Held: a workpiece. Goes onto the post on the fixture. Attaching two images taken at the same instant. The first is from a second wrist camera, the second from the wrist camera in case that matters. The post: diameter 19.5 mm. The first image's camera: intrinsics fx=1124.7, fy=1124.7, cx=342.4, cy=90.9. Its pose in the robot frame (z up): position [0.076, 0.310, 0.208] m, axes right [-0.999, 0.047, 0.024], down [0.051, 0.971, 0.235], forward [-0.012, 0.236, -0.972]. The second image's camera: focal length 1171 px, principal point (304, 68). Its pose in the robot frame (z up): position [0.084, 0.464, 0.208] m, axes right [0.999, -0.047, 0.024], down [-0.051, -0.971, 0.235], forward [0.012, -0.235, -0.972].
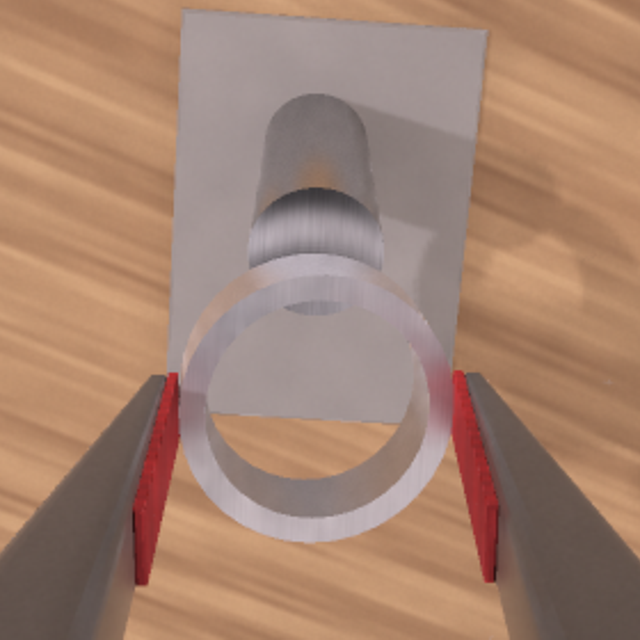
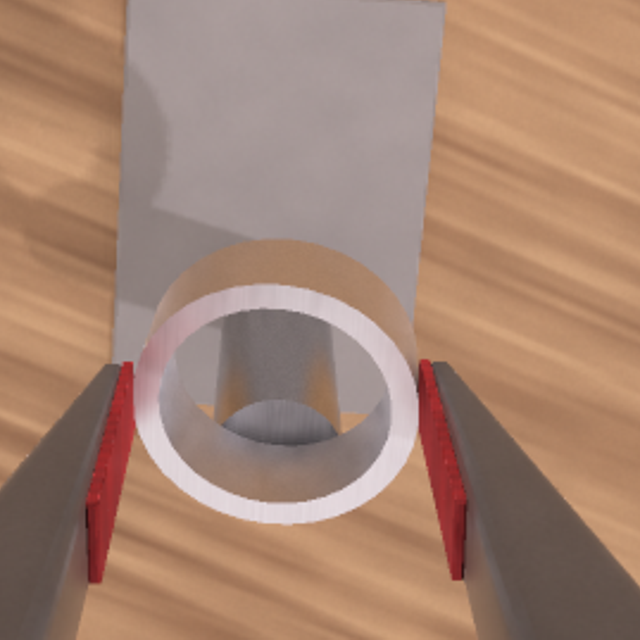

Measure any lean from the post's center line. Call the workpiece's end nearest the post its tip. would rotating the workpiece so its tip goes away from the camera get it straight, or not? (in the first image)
no
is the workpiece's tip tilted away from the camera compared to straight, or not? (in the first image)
yes
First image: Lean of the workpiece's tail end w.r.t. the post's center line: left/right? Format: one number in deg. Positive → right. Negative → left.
+6
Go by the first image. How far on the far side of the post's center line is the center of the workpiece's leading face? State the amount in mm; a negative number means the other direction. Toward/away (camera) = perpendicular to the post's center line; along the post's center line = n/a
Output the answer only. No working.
+18.1
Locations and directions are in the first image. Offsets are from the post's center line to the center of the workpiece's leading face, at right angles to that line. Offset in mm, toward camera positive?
-18.1 mm
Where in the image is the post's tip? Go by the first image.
(316, 252)
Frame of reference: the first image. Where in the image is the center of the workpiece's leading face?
(310, 378)
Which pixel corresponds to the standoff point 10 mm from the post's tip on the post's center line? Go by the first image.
(316, 280)
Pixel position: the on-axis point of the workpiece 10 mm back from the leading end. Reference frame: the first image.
(317, 405)
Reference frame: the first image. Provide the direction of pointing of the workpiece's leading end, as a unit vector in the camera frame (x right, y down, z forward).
[-0.12, -0.11, 0.99]
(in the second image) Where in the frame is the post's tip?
(276, 461)
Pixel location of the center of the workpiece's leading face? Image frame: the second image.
(282, 356)
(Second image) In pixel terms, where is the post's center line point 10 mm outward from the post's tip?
(276, 502)
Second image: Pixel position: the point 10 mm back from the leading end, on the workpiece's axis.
(275, 401)
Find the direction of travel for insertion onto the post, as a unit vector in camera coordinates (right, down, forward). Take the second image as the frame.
[-0.02, -0.23, 0.97]
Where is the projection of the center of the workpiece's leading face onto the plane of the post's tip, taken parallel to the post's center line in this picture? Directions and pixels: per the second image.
(282, 345)
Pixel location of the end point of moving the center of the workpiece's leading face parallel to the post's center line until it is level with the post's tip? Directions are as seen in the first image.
(310, 368)
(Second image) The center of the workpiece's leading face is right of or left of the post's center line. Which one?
Right
